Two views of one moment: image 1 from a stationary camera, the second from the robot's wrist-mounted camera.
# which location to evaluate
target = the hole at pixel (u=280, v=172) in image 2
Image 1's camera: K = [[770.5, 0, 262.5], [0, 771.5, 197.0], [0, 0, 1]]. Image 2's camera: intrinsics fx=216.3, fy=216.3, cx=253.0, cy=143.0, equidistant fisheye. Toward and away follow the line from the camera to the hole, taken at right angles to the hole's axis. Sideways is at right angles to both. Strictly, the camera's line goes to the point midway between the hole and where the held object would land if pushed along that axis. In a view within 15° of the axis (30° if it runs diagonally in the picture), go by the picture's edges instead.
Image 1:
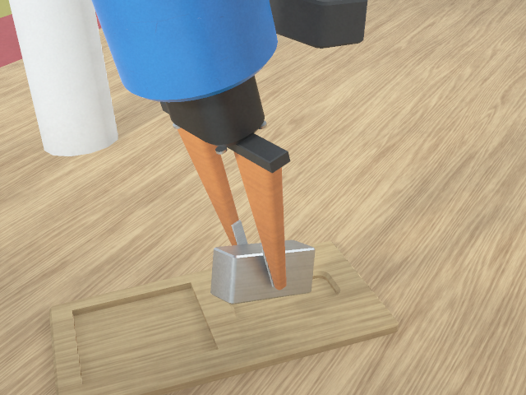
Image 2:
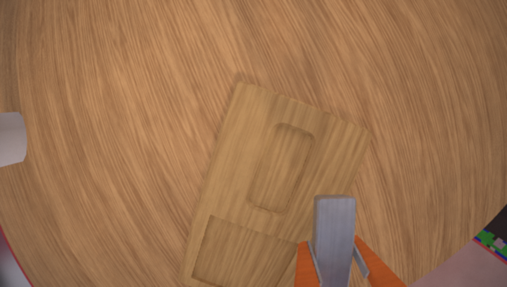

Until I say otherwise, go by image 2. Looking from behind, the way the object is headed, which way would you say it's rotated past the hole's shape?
Counterclockwise.

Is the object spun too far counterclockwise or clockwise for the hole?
Counterclockwise

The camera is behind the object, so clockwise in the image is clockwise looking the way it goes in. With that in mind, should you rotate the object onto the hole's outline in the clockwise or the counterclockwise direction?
Rotate it in the clockwise direction.

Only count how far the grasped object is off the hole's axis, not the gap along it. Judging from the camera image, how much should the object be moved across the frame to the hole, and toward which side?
14 mm toward the left

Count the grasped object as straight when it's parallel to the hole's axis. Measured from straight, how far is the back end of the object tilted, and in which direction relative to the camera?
19°, toward the camera

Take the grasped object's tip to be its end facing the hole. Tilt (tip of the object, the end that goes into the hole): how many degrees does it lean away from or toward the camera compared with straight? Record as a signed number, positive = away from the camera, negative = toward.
19°

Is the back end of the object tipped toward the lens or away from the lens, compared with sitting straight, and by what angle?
Toward the lens, 19°

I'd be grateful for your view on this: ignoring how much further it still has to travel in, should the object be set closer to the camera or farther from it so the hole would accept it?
closer

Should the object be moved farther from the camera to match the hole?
No
